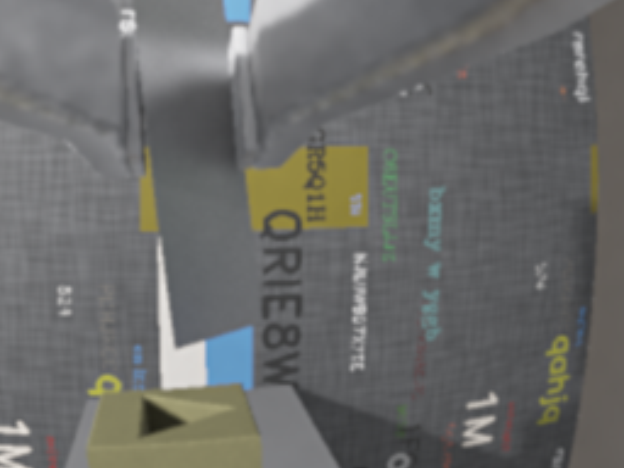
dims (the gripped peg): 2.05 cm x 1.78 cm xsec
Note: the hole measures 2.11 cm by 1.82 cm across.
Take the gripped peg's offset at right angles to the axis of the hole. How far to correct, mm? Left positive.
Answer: 8 mm
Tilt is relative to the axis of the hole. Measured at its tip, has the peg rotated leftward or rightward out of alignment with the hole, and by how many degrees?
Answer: Rightward, 3°
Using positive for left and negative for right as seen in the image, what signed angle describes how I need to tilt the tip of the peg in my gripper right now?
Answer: 3°
